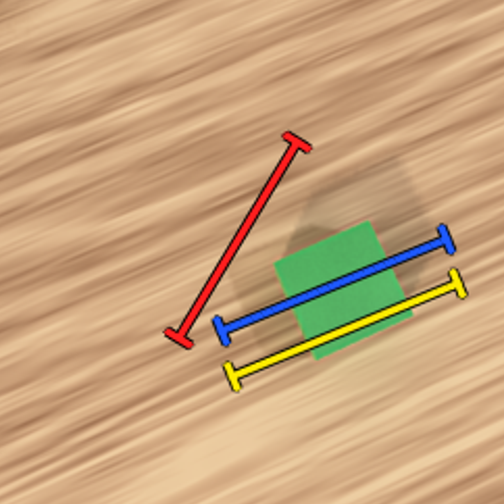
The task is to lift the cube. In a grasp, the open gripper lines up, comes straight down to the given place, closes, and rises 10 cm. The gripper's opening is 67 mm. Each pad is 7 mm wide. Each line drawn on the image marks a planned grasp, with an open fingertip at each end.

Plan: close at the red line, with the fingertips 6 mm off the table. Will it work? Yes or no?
No
